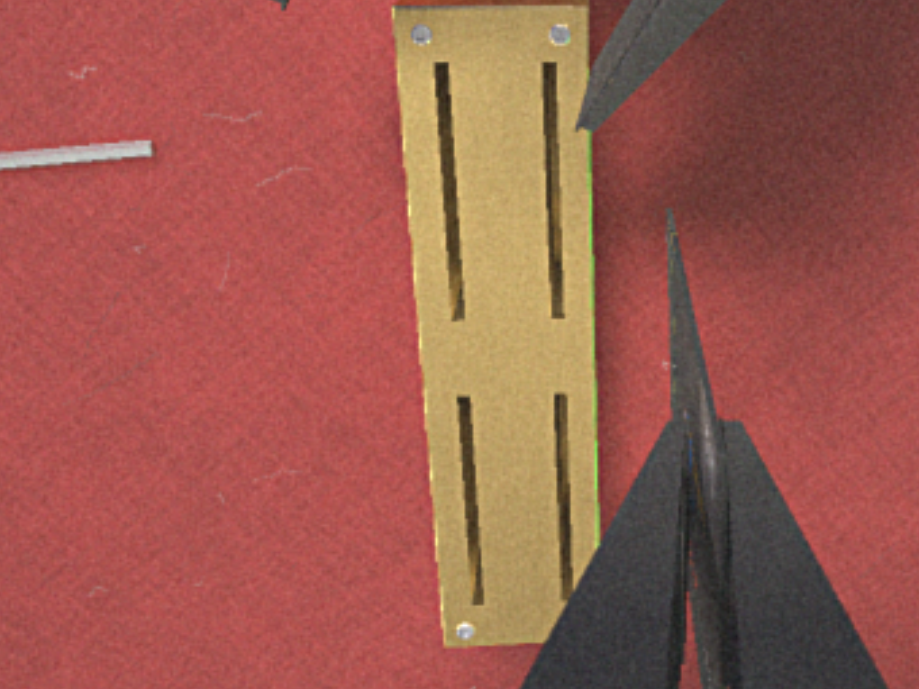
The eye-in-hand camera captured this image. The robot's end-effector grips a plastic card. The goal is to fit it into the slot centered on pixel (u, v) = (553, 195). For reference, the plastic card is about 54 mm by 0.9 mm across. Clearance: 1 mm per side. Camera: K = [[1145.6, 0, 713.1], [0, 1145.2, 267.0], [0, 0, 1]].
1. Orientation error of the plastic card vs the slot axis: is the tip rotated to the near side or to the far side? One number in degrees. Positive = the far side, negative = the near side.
0
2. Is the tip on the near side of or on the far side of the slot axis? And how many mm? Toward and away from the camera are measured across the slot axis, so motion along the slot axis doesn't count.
18.4 mm to the far side
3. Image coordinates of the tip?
(671, 345)
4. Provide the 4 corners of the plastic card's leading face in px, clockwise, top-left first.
(666, 215), (671, 215), (676, 465), (672, 465)
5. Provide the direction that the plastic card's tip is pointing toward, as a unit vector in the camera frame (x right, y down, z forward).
[-0.10, -0.36, 0.93]
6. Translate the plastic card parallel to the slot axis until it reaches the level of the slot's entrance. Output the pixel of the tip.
(659, 271)
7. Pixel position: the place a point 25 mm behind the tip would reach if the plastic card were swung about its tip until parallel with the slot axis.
(682, 409)
